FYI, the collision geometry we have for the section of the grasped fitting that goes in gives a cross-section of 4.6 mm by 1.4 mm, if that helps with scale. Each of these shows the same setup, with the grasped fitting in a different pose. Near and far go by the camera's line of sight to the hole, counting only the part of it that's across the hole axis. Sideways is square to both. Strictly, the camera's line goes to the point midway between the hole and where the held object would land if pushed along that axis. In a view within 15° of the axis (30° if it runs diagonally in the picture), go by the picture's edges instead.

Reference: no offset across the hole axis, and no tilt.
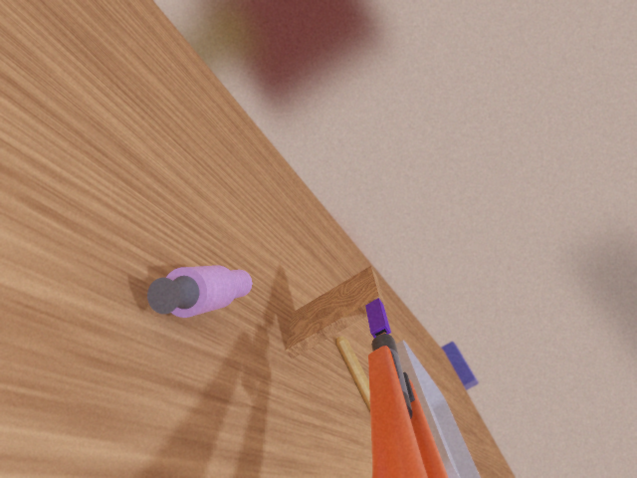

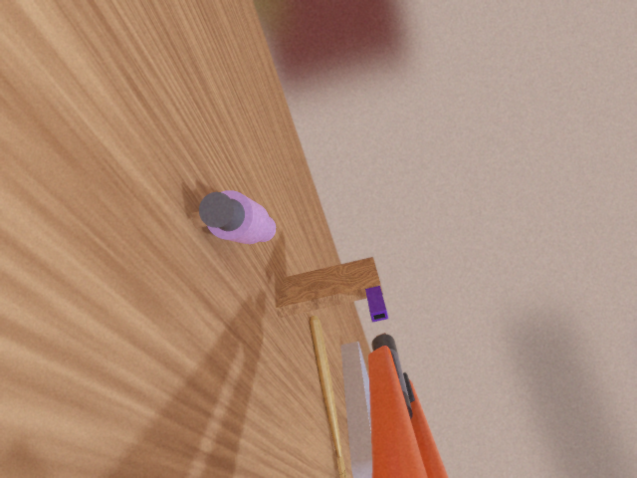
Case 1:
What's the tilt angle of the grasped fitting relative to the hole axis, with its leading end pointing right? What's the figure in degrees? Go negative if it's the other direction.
0
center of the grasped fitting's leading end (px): (381, 335)
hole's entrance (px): (379, 316)
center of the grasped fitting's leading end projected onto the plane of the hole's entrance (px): (378, 323)

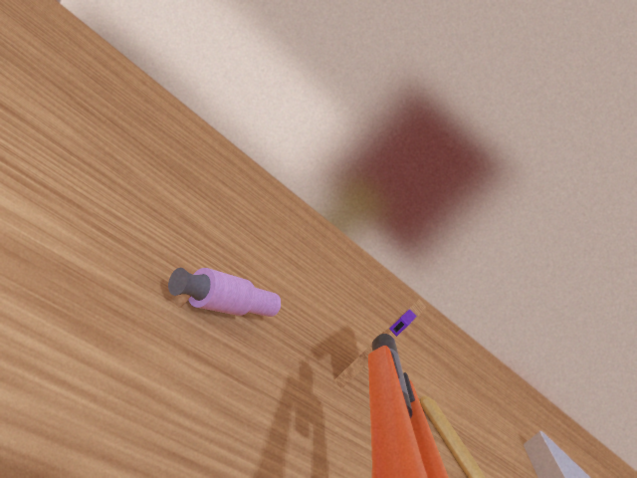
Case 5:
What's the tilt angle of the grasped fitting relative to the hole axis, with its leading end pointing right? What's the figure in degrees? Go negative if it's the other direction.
-17
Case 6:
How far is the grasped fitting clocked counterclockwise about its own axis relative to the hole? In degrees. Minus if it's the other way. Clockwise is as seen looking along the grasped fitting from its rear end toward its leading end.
1
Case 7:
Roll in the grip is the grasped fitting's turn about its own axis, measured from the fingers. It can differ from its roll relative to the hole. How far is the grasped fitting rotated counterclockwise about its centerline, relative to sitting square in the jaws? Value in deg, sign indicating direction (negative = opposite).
16
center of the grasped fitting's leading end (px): (381, 335)
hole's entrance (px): (398, 326)
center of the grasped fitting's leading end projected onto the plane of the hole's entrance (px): (384, 332)

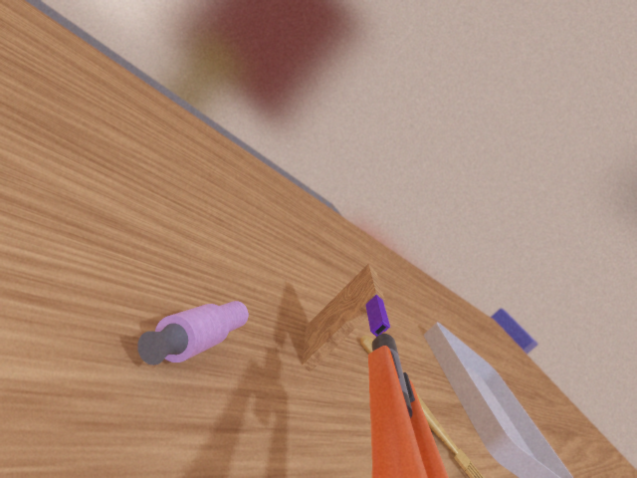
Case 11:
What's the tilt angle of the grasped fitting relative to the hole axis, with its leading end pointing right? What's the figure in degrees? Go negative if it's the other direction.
0
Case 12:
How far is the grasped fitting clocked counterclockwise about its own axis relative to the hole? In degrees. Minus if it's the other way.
0
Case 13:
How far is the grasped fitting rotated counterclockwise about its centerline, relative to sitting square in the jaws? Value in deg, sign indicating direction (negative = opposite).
15
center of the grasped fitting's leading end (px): (381, 335)
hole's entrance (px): (380, 329)
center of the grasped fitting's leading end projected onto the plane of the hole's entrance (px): (380, 330)

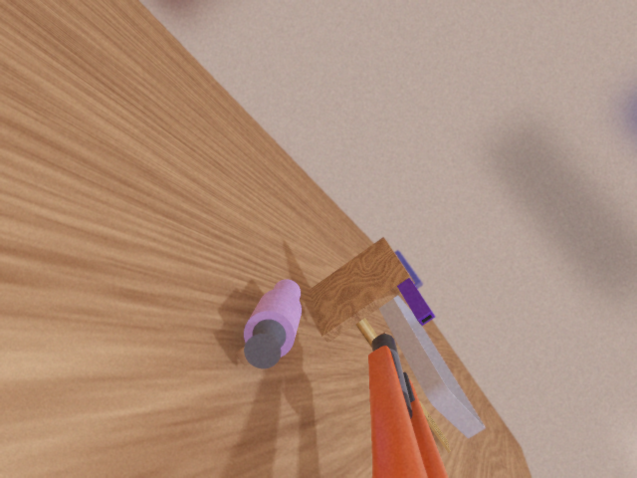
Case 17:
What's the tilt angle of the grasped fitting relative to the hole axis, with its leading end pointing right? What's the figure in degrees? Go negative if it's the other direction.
4
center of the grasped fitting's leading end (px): (381, 335)
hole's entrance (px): (426, 319)
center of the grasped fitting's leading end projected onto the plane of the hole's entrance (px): (375, 321)

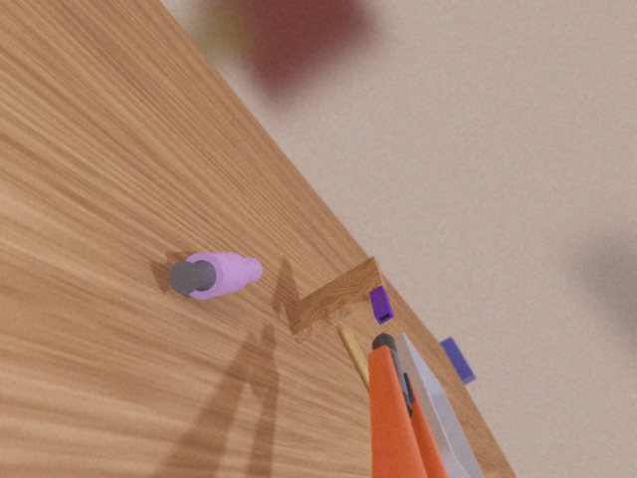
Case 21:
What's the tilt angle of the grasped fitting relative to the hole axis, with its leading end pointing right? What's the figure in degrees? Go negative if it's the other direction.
0
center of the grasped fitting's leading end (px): (381, 335)
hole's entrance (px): (384, 317)
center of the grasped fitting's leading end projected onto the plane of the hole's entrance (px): (378, 321)

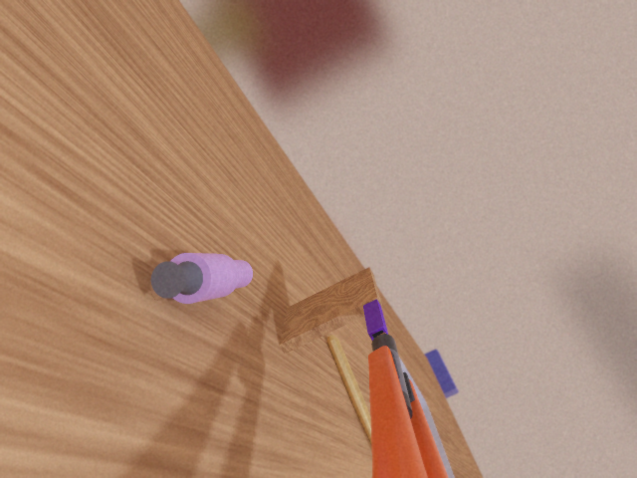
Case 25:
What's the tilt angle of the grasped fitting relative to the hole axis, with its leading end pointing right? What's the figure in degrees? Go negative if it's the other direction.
0
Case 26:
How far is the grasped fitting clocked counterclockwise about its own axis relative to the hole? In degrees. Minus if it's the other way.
5
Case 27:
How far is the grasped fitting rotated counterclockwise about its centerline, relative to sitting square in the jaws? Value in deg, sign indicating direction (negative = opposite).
0
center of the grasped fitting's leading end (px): (381, 335)
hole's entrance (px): (378, 334)
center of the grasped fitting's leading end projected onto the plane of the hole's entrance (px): (381, 333)

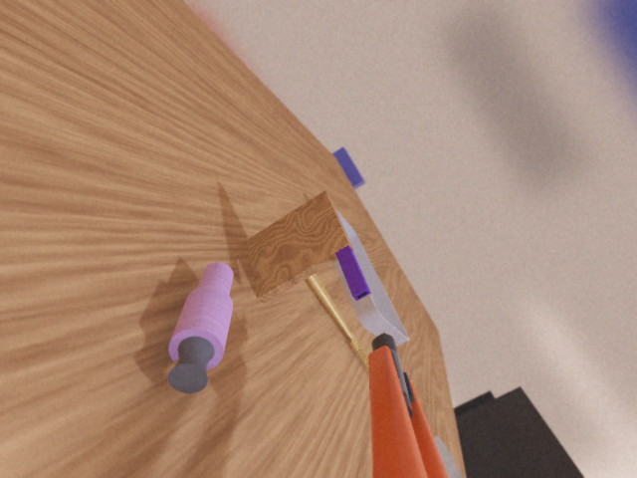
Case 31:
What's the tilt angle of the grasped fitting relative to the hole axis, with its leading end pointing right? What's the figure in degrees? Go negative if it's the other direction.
5
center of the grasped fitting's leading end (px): (381, 335)
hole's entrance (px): (362, 295)
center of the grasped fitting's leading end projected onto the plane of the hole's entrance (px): (365, 297)
